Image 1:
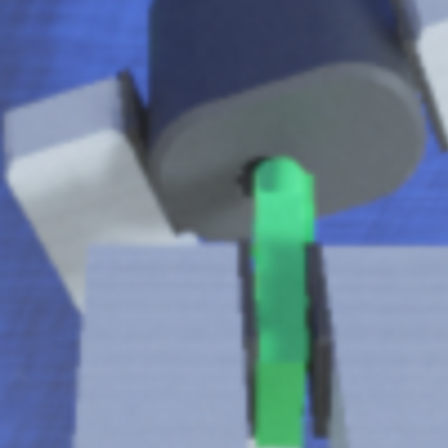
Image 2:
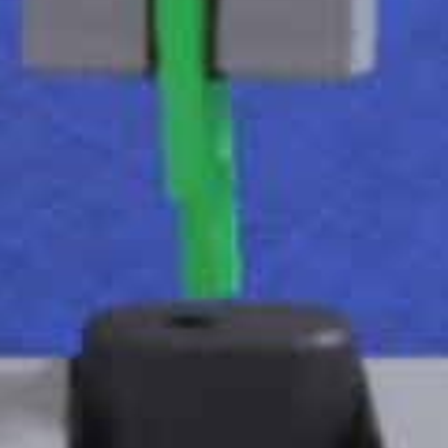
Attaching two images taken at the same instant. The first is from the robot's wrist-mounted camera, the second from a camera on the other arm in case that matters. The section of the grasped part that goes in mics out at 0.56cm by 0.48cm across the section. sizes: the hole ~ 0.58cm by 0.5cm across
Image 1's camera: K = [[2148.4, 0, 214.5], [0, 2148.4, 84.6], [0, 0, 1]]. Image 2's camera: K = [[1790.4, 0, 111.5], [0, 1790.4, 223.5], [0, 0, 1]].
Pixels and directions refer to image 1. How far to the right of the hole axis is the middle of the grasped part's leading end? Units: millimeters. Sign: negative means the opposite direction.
2

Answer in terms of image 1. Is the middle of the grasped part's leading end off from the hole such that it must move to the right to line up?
No

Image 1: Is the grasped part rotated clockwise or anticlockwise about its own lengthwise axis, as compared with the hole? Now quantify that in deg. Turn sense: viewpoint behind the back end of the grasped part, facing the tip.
20.1° clockwise

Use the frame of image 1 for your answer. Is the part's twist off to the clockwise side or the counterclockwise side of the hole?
clockwise

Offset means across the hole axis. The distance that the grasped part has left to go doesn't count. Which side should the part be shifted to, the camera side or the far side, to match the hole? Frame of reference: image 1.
The far side, 1 mm.

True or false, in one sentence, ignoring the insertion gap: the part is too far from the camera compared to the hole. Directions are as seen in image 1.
False, it is not too far from the camera.

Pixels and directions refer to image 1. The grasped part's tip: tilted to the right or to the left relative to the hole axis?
Right

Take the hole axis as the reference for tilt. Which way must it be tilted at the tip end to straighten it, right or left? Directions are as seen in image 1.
left
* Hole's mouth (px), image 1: (263, 180)
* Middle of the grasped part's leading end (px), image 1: (279, 178)
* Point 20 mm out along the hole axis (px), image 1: (275, 289)
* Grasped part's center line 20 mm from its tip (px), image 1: (279, 290)
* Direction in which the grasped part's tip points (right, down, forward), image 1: [0.02, -0.47, 0.88]
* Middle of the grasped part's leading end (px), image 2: (206, 293)
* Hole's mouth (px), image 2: (188, 321)
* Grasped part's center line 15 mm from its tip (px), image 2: (198, 147)
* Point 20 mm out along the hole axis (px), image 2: (189, 125)
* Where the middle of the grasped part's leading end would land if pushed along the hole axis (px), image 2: (206, 318)
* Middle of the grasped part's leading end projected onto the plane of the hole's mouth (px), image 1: (277, 165)
